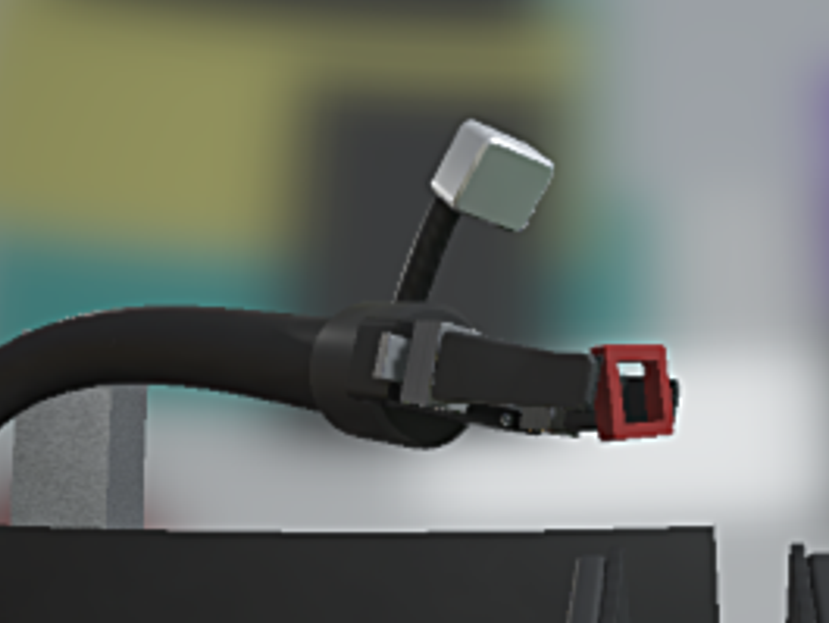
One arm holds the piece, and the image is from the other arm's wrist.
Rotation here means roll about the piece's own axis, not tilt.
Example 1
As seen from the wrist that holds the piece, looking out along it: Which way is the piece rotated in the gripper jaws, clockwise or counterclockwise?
Clockwise
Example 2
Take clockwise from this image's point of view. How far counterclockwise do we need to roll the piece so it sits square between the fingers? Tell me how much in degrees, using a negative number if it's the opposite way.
-12
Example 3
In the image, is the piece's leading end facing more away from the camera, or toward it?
Toward
